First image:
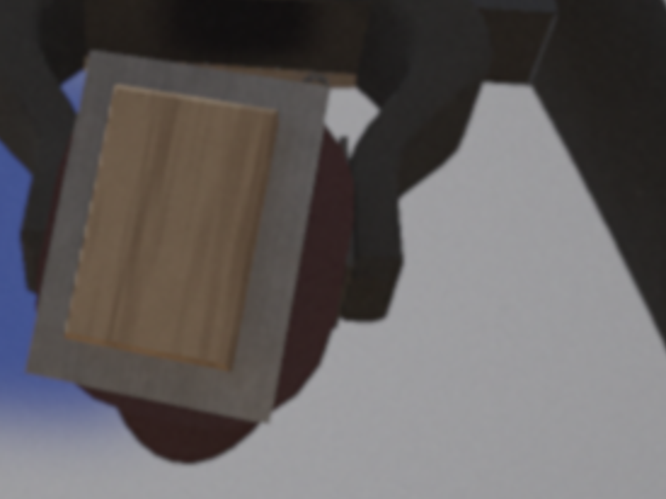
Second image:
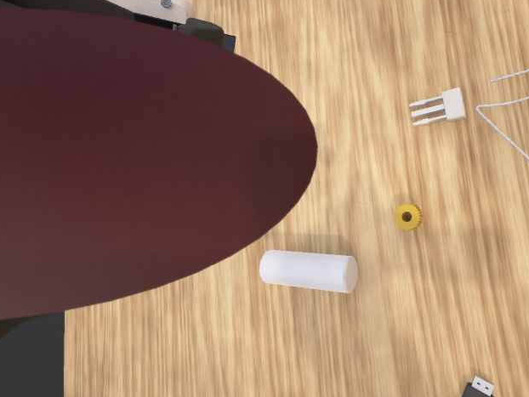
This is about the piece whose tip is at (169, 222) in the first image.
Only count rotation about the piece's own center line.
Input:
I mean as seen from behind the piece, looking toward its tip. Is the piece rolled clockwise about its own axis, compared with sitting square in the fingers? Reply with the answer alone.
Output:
no

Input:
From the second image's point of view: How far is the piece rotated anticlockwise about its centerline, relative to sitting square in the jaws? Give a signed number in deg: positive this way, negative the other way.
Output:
+7

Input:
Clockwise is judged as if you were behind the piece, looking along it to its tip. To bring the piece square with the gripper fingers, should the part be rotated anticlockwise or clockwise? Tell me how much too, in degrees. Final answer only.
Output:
clockwise, 7 degrees
